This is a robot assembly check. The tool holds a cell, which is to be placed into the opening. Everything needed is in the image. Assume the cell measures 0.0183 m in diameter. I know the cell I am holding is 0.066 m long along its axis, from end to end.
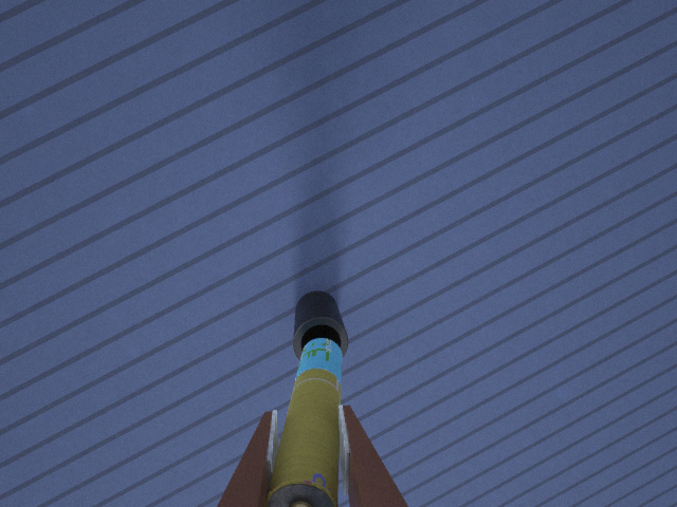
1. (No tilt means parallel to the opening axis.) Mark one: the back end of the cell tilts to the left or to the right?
left
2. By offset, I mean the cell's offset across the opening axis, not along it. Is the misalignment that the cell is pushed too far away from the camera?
Yes
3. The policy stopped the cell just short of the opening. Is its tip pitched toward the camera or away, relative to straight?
Its tip is pitched toward the camera.
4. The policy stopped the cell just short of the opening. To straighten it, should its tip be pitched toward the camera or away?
Its tip should be pitched away from the camera.
